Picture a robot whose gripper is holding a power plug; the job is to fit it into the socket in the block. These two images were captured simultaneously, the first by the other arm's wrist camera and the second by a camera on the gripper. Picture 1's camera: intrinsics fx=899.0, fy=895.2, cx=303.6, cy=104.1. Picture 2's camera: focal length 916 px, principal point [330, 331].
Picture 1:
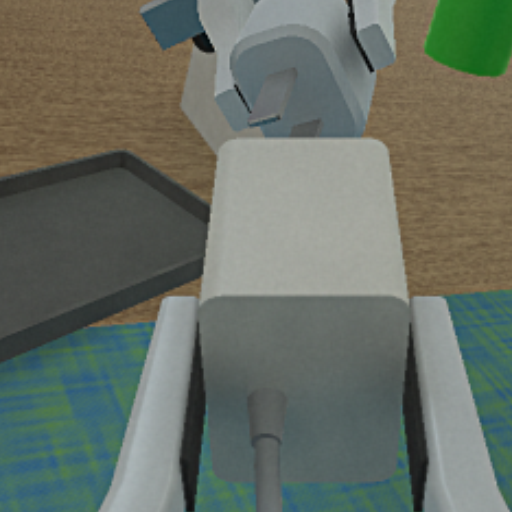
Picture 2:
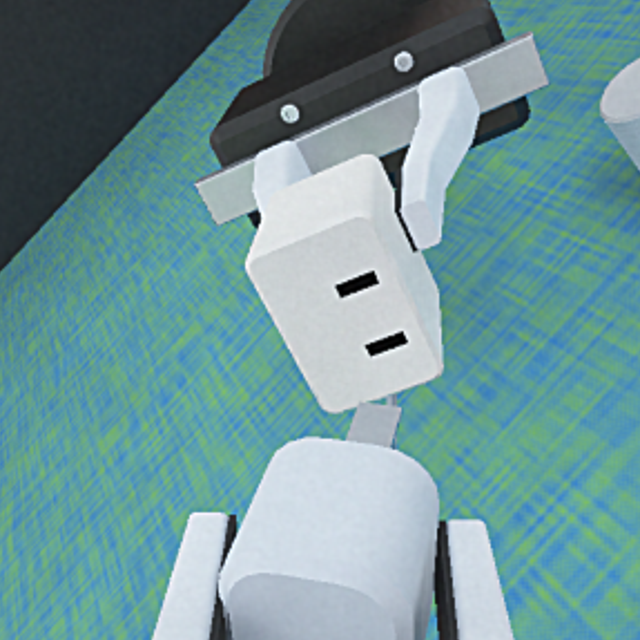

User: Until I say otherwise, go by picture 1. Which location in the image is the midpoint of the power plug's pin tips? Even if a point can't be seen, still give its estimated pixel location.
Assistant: [278, 149]

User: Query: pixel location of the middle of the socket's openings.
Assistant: [273, 233]

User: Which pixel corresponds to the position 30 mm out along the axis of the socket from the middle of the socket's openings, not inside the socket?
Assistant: [277, 122]

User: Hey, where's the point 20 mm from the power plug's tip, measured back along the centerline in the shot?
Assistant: [298, 92]

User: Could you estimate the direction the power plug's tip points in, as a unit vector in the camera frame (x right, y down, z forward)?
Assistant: [-0.18, 0.54, -0.82]

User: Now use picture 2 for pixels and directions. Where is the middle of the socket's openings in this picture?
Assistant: [371, 314]

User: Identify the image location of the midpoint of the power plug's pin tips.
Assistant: [381, 440]

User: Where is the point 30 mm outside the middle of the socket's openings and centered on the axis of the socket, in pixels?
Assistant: [364, 408]

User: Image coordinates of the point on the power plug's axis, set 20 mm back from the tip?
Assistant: [351, 537]

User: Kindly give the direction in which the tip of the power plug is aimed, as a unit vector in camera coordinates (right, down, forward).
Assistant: [0.24, -0.54, 0.81]

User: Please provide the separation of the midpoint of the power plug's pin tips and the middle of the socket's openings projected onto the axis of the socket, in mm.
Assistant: 30.0

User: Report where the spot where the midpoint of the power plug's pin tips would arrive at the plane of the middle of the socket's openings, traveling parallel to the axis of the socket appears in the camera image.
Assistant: [385, 343]

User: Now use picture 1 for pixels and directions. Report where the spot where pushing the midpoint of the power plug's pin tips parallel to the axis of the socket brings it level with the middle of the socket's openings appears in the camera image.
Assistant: [274, 262]

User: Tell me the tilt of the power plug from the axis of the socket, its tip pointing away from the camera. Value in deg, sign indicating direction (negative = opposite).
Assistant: 0.0

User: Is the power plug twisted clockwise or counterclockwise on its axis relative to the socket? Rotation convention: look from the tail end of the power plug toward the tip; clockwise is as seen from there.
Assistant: clockwise

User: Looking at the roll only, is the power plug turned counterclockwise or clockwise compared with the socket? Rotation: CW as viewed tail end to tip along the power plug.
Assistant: clockwise

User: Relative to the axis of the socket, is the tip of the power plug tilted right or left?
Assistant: left

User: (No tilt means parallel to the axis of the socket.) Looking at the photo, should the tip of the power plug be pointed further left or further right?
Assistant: It should be pointed further right.

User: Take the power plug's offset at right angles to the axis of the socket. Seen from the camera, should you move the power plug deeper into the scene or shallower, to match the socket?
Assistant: Shallower

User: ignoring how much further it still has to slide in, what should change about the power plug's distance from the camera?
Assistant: make it closer
